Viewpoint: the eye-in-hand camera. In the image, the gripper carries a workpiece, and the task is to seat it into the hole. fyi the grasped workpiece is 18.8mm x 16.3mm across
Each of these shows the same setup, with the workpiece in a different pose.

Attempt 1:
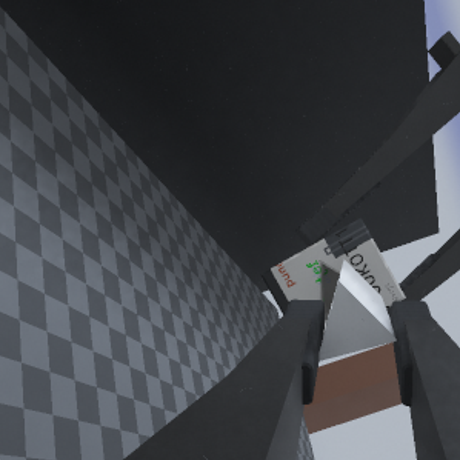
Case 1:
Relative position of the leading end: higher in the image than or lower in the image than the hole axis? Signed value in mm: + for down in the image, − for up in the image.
-3
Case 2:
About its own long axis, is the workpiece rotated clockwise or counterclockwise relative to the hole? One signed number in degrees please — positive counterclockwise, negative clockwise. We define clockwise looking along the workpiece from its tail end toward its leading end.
-15
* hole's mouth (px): x=337, y=293

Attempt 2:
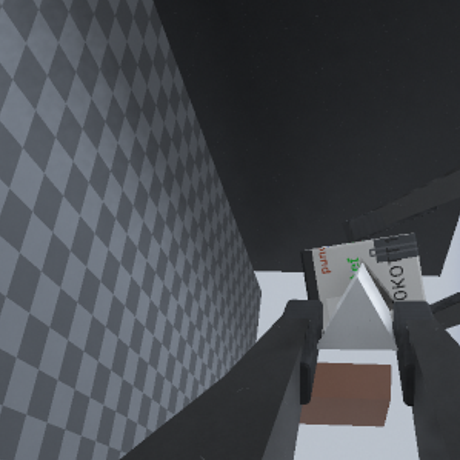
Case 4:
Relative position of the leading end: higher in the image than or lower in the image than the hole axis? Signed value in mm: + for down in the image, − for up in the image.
-2
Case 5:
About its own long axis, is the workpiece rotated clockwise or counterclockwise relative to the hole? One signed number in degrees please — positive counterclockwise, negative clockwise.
-10
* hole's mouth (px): x=366, y=296

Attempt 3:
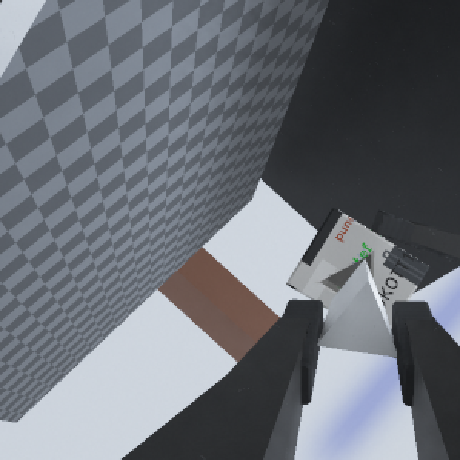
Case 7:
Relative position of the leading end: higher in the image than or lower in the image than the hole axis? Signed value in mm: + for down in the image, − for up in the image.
1
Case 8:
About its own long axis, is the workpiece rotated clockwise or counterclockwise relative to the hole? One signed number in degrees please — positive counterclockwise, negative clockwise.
23
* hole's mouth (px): x=353, y=283

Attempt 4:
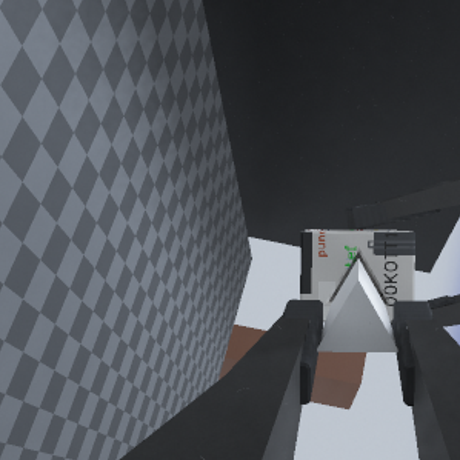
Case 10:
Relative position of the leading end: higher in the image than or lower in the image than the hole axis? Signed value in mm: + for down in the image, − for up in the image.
0
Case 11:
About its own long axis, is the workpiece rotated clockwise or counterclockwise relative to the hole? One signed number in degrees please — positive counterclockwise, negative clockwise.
0
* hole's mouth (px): x=358, y=285

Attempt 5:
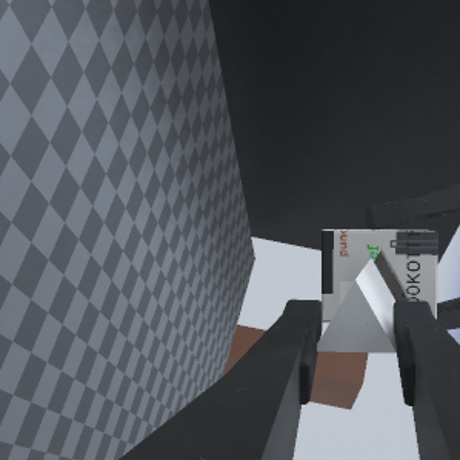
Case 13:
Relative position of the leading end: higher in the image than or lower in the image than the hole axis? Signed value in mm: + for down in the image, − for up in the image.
0
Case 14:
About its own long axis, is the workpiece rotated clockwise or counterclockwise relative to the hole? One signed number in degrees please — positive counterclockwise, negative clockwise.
0
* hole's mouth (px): x=380, y=286

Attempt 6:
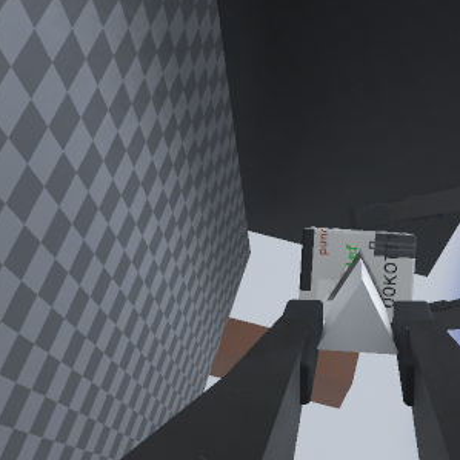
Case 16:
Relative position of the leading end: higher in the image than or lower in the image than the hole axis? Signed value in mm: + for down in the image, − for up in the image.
0
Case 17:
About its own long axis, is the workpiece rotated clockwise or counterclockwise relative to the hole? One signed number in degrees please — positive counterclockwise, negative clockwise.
0
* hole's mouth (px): x=357, y=285

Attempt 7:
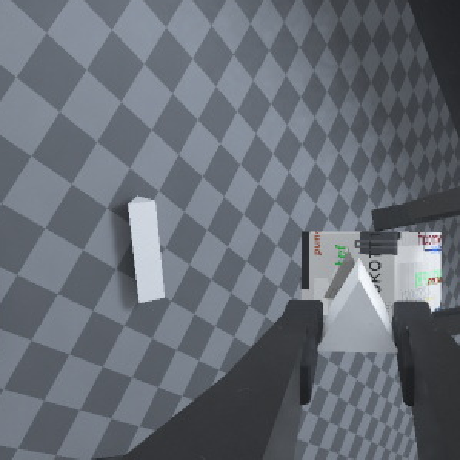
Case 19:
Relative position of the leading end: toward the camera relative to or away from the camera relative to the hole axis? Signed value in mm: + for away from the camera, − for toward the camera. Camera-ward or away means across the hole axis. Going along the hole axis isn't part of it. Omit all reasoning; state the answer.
-12
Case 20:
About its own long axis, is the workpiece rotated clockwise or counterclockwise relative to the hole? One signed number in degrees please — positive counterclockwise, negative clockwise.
-1
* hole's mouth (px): x=346, y=283

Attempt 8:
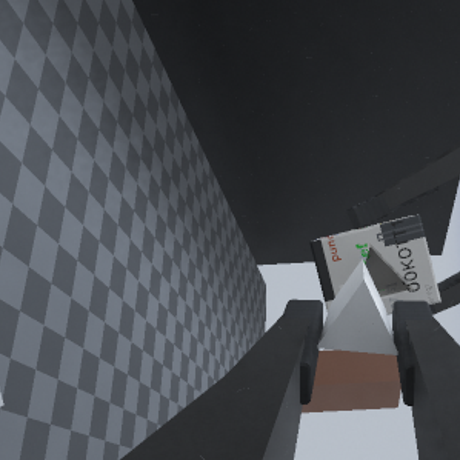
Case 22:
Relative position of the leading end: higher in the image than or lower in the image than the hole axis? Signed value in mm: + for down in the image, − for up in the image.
2
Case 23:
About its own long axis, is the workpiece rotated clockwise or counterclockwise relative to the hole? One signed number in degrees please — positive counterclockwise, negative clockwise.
-19
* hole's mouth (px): x=378, y=280
